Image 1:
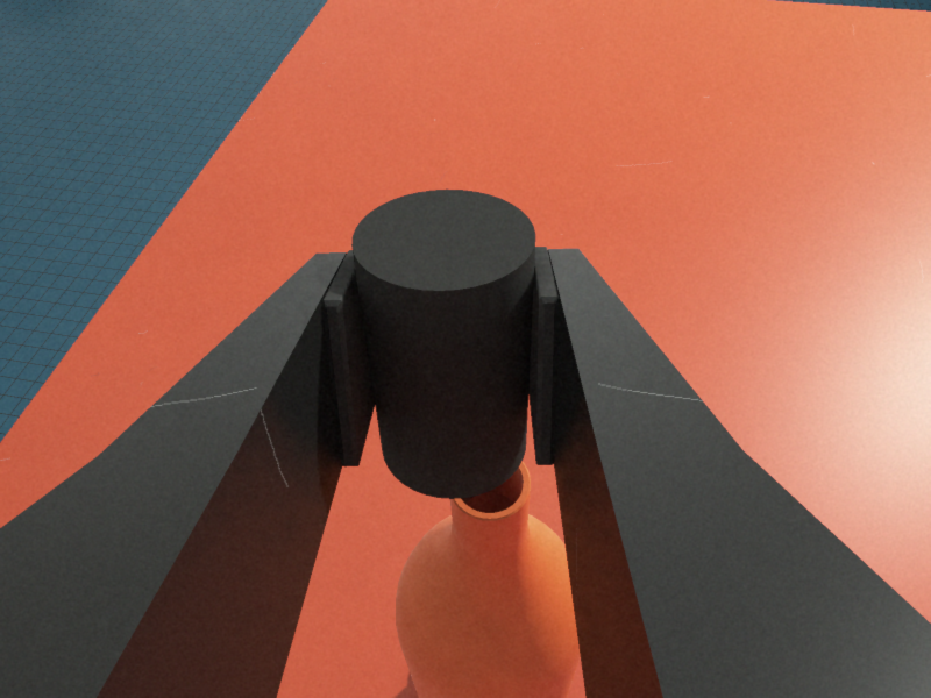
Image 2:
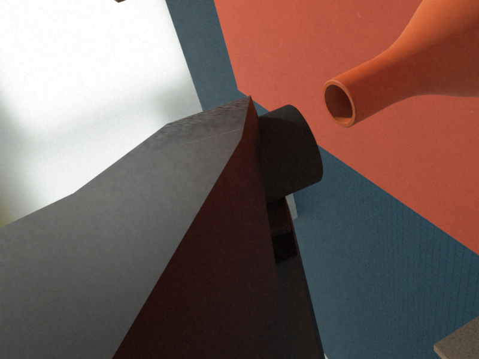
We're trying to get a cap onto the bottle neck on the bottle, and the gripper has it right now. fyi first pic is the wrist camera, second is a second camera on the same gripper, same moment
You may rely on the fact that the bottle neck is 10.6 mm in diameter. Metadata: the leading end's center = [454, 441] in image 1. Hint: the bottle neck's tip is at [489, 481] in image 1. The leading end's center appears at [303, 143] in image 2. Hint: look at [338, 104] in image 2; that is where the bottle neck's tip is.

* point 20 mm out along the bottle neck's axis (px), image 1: [488, 394]
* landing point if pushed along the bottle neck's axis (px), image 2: [342, 122]
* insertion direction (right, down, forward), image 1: [0.03, 0.60, 0.80]
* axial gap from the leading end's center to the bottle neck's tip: 10.0 mm
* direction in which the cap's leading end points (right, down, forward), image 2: [0.92, -0.39, 0.08]
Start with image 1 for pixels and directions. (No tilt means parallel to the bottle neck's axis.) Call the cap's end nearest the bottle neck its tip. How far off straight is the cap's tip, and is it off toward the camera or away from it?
11°, toward the camera
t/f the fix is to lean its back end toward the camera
true
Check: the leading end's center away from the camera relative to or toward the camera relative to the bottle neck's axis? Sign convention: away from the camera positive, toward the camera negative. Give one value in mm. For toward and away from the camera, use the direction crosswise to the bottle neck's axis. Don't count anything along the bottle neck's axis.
0.3
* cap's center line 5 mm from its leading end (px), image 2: [281, 152]
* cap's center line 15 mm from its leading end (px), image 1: [449, 345]
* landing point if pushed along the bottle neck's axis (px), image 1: [457, 481]
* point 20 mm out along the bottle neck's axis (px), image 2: [256, 146]
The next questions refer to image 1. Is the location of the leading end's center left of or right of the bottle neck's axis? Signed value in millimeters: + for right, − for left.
-4.1
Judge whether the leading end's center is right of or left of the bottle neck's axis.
left
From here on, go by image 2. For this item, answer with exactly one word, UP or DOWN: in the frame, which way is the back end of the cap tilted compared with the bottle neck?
UP
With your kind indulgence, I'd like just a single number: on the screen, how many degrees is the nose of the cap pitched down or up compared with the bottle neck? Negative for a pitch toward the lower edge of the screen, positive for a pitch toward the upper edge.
-5°
